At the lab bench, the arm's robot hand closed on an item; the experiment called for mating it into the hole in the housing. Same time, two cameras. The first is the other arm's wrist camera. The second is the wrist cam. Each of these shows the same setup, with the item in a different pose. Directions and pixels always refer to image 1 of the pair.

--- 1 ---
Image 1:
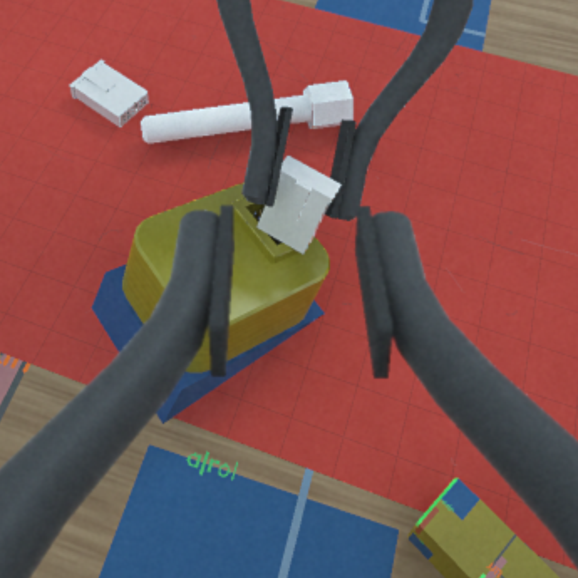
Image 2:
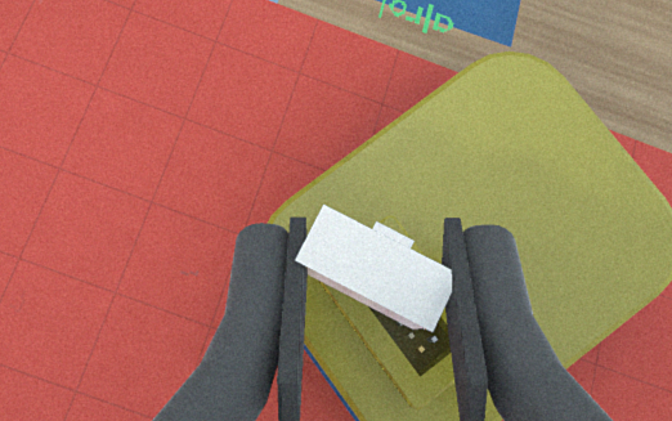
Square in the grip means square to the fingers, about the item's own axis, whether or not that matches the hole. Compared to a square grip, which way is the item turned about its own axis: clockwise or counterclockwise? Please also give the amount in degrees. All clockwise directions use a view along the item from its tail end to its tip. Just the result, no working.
26.7° clockwise

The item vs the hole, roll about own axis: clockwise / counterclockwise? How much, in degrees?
26.2° counterclockwise

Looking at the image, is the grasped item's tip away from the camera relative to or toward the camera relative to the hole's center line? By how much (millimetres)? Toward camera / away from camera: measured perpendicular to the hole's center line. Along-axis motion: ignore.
2.8 mm toward

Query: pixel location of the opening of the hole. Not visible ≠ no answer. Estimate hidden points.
(269, 221)

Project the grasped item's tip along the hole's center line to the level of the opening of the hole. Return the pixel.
(284, 234)

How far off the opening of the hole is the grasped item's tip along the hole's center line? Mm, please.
0.2 mm

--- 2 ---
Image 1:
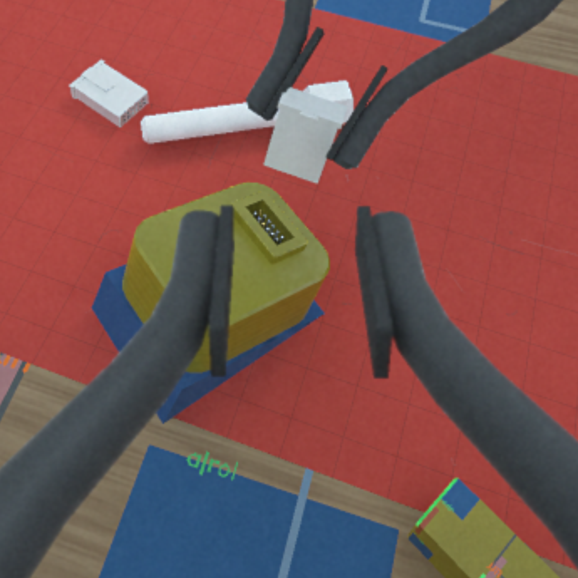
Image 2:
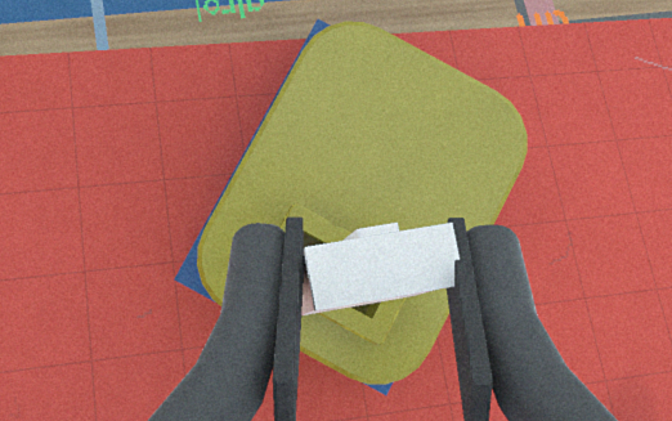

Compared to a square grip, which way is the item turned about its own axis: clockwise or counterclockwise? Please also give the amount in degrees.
10.5° counterclockwise

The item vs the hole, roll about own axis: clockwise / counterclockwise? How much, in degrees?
37.7° counterclockwise

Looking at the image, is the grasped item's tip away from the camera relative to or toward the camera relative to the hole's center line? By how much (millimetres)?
0.0 mm

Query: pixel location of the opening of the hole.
(269, 221)

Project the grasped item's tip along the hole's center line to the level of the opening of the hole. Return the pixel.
(269, 221)

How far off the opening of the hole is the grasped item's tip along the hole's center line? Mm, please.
27.5 mm

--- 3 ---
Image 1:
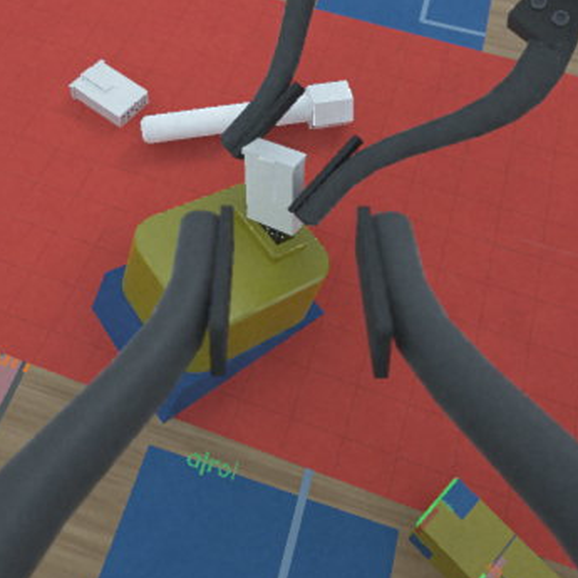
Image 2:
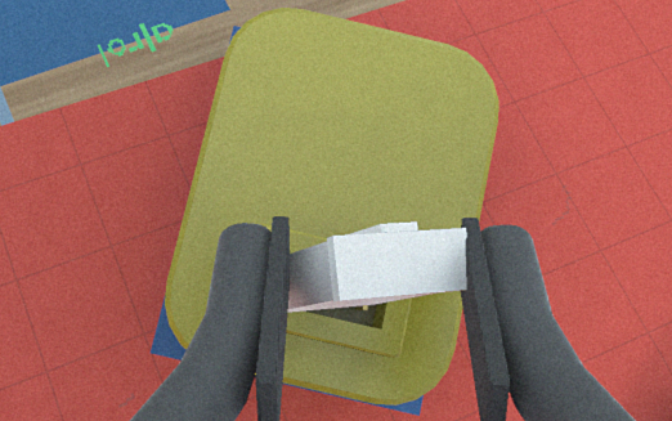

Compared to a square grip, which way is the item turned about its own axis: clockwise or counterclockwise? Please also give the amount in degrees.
7.1° counterclockwise

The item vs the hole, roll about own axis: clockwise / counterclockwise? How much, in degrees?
18.3° counterclockwise

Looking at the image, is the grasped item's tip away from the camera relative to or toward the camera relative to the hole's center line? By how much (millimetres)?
1.5 mm toward

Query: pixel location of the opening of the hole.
(269, 221)

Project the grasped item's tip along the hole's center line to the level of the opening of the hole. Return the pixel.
(273, 226)

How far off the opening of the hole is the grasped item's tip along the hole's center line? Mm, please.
3.1 mm

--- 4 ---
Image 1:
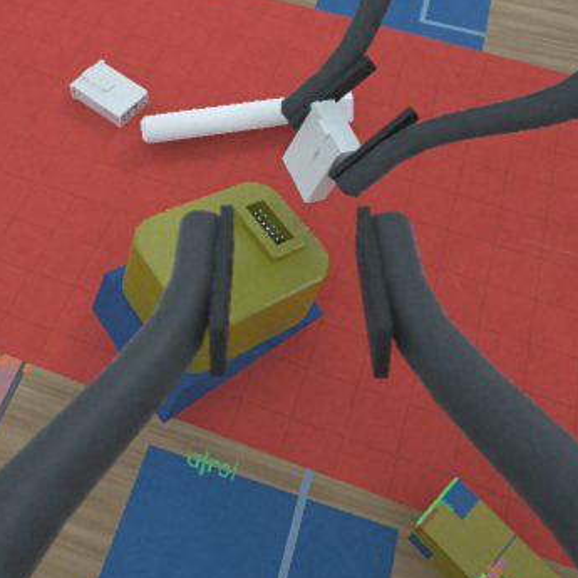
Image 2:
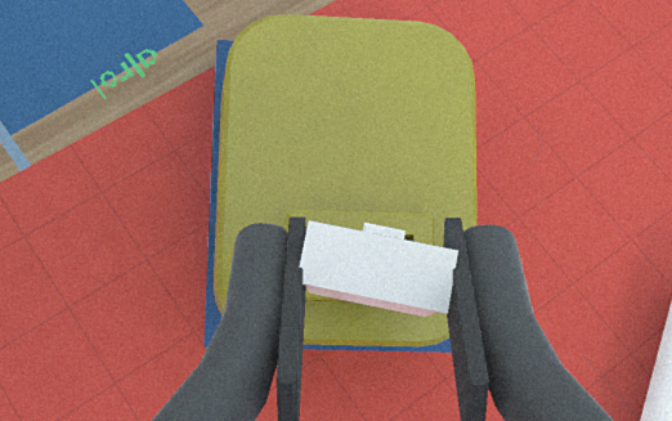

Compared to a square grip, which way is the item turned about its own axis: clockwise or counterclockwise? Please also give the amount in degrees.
11.0° clockwise

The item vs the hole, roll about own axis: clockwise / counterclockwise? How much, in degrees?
10.3° clockwise

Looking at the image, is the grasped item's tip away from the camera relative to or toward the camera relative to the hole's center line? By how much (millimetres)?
3.2 mm away

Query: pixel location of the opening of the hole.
(269, 221)

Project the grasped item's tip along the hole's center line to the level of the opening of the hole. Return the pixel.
(284, 221)

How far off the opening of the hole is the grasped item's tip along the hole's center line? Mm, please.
21.4 mm
